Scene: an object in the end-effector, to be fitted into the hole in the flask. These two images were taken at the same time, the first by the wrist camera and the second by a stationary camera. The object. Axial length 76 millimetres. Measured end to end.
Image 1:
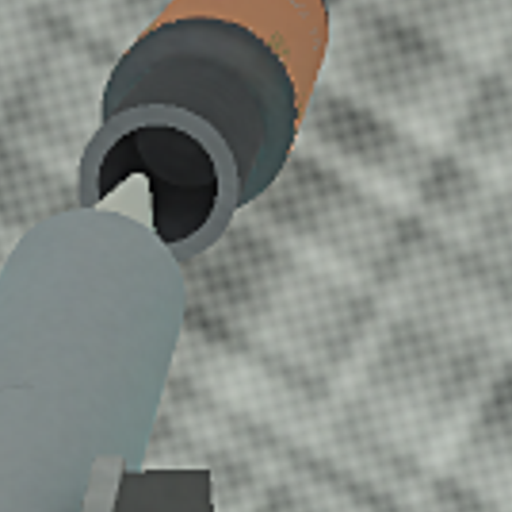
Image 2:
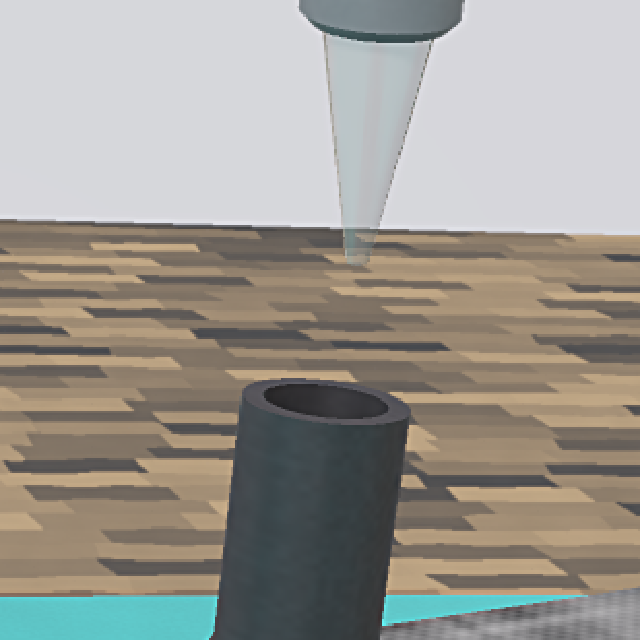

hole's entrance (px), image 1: (157, 184)
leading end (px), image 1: (137, 184)
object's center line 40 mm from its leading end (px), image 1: (37, 436)
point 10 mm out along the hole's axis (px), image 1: (138, 215)
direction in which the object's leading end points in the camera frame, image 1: [0.04, -0.22, 0.97]
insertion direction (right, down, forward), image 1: [0.05, -0.10, 0.99]
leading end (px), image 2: (356, 262)
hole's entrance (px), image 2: (325, 401)
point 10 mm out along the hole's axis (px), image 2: (341, 281)
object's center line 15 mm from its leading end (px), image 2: (373, 82)
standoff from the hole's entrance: 11 mm
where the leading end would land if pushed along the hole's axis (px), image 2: (339, 394)
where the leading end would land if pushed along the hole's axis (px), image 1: (158, 151)
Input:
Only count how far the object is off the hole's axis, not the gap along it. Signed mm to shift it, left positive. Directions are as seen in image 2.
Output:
1 mm
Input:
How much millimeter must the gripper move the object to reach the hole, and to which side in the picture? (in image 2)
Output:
1 mm to the left
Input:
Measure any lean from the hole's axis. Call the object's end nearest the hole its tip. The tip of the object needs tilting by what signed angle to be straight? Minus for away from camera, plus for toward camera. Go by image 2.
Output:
+7°
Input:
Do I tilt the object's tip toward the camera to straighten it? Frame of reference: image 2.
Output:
Yes.
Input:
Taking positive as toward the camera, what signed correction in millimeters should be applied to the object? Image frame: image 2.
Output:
+3 mm
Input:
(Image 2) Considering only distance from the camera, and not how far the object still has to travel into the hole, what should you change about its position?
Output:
Move it closer to the camera
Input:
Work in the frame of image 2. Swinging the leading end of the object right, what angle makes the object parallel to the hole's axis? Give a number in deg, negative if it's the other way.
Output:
-2
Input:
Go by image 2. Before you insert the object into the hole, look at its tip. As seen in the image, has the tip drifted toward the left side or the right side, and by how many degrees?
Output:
The right side, 2 degrees
